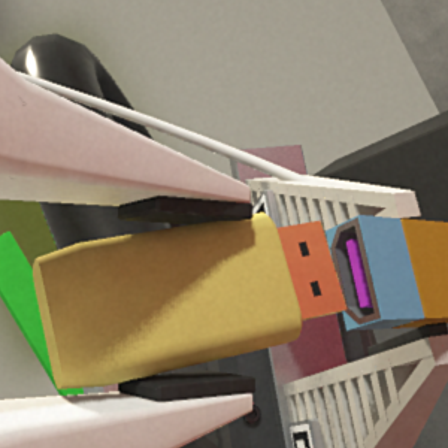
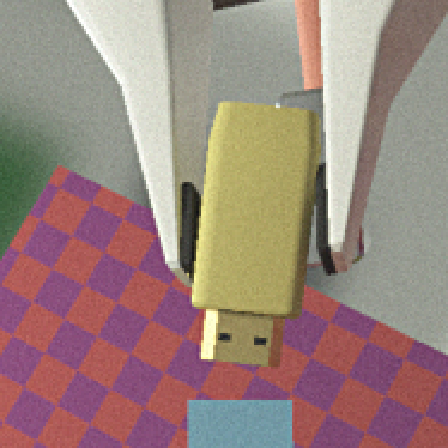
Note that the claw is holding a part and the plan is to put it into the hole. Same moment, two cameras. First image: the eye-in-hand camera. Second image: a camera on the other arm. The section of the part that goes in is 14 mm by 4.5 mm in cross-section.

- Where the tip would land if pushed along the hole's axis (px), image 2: (240, 408)
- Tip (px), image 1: (327, 267)
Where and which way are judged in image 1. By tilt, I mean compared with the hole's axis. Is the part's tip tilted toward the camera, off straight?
Yes.
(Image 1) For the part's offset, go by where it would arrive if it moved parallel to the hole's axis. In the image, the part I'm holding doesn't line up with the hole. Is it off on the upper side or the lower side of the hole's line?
upper
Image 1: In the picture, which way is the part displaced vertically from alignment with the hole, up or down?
Up
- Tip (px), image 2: (240, 363)
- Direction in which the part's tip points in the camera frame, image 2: [-0.11, 0.99, 0.08]
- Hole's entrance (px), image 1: (352, 273)
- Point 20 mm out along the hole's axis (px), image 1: (257, 271)
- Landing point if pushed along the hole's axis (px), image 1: (364, 268)
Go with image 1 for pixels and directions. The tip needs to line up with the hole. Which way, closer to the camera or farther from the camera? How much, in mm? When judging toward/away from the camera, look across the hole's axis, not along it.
Farther, 2.4 mm
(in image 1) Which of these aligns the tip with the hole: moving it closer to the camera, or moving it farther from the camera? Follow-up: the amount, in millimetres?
Farther, 2.4 mm
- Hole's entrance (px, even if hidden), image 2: (240, 405)
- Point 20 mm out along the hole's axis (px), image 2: (240, 295)
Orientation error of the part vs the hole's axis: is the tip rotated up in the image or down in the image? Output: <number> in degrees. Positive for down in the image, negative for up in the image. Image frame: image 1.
-11
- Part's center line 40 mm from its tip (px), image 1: (71, 318)
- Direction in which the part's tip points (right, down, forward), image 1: [0.93, -0.17, 0.32]
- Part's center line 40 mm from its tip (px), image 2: (266, 134)
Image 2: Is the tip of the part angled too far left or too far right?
Too far left
